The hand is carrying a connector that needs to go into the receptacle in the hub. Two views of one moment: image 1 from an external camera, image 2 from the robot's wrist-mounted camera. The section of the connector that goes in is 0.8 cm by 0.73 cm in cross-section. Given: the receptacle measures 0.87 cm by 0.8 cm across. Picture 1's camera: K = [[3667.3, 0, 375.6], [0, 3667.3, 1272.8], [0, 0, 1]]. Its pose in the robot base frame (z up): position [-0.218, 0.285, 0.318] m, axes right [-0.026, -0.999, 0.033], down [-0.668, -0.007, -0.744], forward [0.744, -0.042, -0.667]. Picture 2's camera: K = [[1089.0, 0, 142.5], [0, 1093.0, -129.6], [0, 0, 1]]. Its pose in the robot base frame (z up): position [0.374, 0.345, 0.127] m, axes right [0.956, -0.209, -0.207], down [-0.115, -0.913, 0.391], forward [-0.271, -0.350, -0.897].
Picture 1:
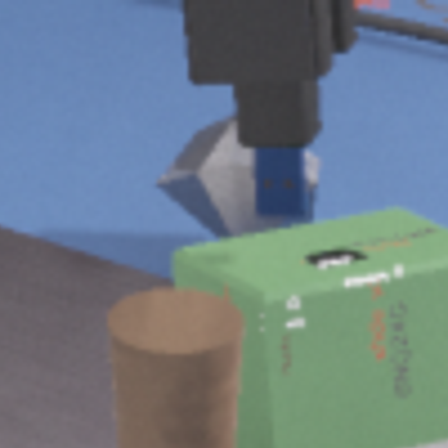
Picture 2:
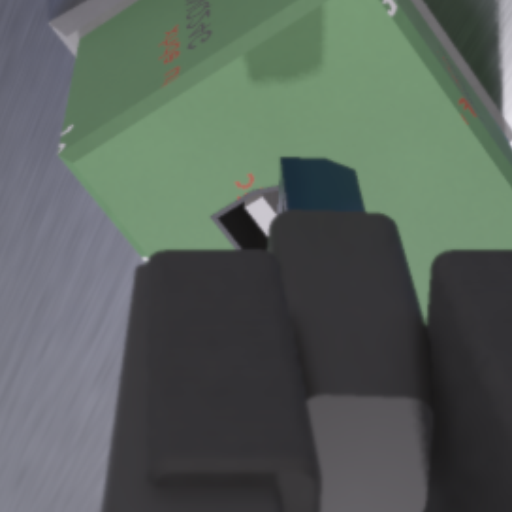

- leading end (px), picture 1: (284, 211)
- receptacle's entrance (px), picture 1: (334, 257)
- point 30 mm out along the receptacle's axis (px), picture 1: (320, 72)
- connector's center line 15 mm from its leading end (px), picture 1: (278, 120)
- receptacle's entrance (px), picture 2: (271, 228)
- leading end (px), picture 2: (315, 192)
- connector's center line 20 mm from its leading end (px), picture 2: (341, 335)
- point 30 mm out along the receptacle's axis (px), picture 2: (305, 450)
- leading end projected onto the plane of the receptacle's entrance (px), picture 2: (307, 155)
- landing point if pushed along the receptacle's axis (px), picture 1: (287, 252)
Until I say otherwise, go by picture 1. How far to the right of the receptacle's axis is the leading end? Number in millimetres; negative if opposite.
-7.7
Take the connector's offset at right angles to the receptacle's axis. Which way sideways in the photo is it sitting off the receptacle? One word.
left
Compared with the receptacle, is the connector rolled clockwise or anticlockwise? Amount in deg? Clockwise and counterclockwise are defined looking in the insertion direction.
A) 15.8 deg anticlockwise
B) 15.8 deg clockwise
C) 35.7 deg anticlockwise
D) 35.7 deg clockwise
D
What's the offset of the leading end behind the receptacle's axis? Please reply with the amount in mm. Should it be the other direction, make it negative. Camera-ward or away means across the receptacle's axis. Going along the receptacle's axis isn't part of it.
5.2
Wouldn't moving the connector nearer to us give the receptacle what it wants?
Yes
